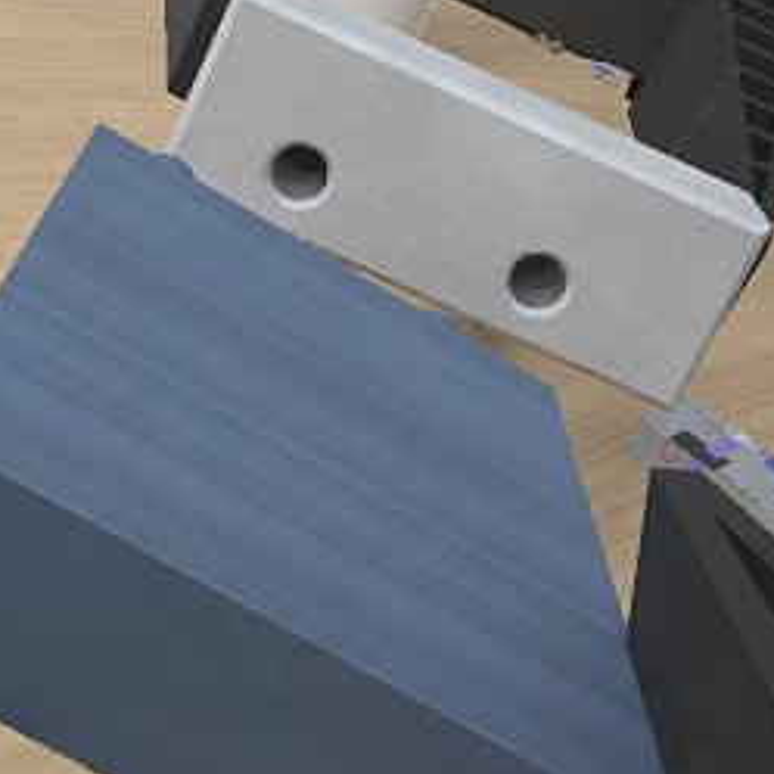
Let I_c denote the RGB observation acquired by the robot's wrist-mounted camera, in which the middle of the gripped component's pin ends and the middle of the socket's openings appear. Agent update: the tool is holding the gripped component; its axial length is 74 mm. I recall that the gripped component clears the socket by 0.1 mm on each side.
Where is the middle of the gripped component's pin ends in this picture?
(297, 262)
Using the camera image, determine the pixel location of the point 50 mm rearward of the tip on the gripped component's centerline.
(275, 510)
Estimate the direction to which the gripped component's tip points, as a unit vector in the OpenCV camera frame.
[-0.01, -0.22, 0.98]
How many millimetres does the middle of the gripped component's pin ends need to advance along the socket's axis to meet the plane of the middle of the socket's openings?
28.7 mm
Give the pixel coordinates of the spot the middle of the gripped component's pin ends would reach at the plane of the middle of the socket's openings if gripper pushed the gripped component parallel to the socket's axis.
(320, 185)
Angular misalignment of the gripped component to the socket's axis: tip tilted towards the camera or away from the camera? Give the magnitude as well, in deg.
towards, 1°
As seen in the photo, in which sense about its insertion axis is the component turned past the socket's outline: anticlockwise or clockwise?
clockwise
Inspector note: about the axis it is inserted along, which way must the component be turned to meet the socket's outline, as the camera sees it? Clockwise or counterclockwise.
counterclockwise
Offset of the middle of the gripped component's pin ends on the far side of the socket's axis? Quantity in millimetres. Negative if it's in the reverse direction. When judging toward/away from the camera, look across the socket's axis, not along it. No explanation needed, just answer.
-3.3
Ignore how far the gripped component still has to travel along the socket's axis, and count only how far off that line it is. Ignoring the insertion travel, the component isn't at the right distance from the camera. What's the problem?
It's too close to the camera.
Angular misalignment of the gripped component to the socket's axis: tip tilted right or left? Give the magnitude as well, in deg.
left, 4°
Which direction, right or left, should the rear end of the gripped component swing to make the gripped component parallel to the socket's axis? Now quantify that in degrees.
left, 4°
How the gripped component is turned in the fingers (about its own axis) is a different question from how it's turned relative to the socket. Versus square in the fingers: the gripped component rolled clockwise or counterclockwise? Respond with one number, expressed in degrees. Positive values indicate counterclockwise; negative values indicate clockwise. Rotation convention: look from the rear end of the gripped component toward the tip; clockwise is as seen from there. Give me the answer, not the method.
-27
